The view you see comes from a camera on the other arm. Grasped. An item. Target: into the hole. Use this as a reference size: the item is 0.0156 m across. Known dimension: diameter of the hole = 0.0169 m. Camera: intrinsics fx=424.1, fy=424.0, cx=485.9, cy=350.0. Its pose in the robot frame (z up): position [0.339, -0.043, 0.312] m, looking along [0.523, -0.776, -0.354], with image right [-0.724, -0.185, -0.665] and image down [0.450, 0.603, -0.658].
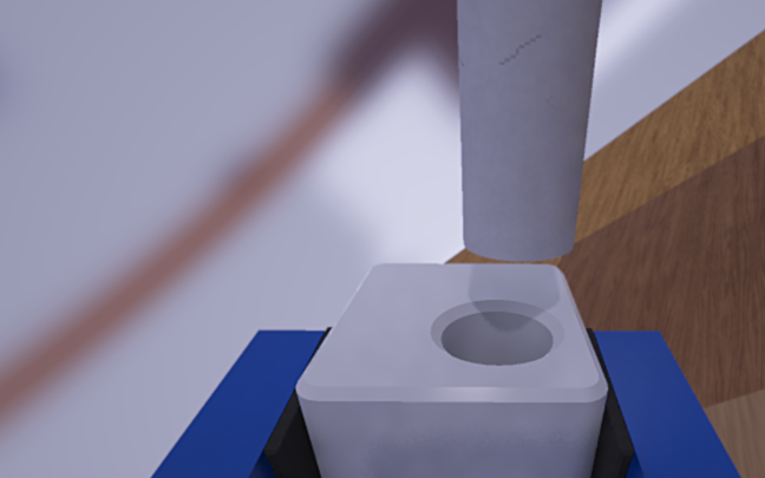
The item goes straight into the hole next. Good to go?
No. Shift the item 3 mm left and 4 mm toward the camera. Then push it straight in.
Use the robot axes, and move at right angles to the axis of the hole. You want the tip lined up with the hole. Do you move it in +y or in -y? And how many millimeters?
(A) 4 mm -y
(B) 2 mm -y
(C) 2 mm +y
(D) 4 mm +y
D
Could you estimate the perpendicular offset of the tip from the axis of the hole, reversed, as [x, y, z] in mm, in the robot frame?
[1.3, 4.1, 1.7]
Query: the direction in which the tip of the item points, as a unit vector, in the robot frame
[0.66, 0.10, -0.74]
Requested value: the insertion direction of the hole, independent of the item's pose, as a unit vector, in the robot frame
[0.66, 0.10, -0.74]
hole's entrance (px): (497, 328)
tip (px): (518, 242)
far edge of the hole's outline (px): (499, 303)
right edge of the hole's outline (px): (554, 330)
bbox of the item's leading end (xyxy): [463, 226, 573, 261]
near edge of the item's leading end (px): (518, 261)
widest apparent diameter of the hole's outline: 114 px
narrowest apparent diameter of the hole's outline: 55 px
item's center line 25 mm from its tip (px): (528, 19)
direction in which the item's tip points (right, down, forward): [-0.01, 0.85, 0.53]
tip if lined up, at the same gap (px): (498, 250)
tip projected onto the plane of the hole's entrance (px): (514, 317)
